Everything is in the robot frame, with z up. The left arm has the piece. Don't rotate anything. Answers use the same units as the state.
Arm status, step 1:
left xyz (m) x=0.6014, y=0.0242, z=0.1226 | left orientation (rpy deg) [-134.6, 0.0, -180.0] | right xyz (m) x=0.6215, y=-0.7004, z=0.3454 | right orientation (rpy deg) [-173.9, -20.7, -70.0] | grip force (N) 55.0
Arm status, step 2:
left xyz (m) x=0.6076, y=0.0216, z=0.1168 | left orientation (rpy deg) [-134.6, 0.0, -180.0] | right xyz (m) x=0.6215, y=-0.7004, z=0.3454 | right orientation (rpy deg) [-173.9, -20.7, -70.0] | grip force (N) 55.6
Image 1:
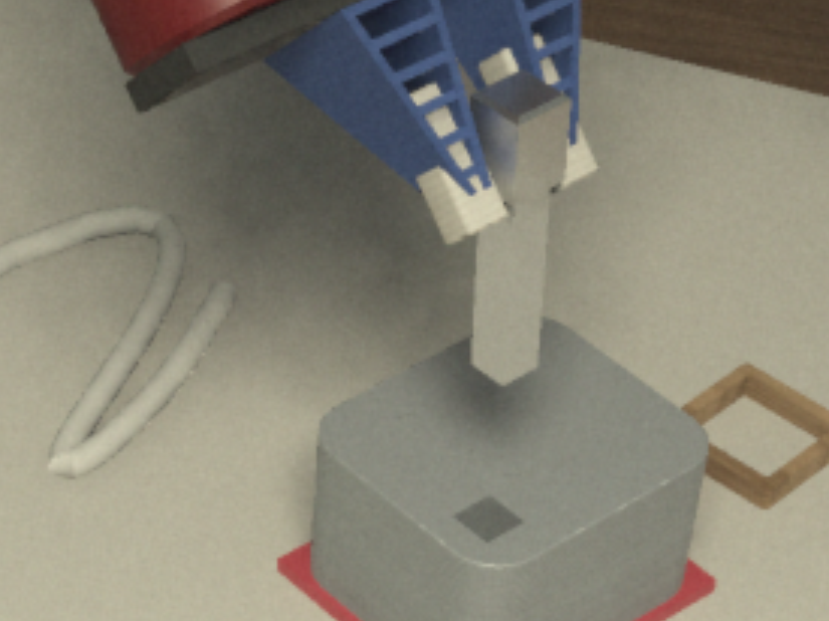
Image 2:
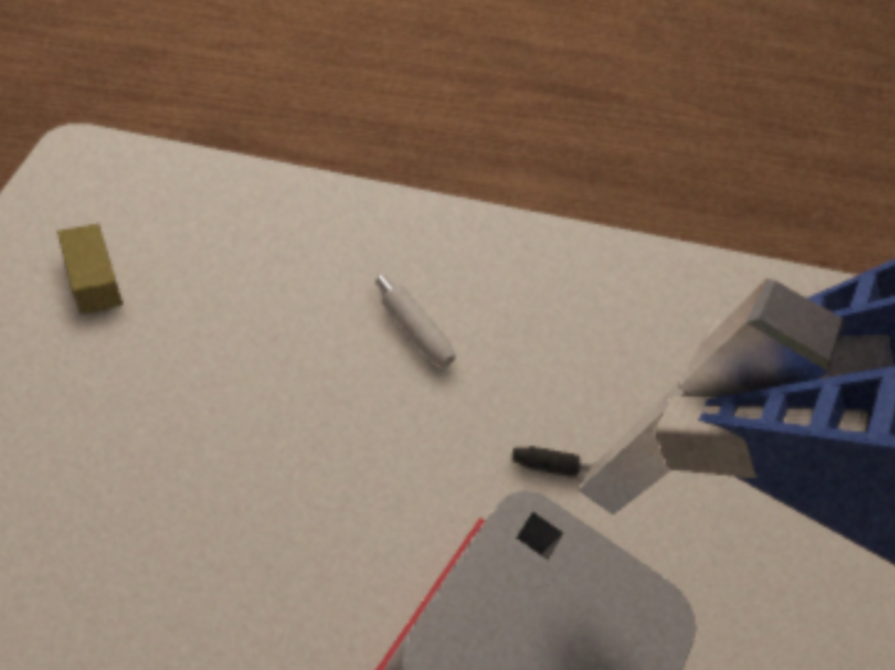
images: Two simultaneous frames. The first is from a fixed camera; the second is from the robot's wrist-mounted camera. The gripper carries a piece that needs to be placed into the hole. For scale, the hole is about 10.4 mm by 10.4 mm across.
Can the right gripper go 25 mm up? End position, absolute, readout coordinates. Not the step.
x=0.6215, y=-0.7004, z=0.3704

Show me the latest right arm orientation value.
[-173.9, -20.7, -70.0]

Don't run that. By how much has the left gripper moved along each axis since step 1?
x=0.0062, y=-0.0026, z=-0.0058
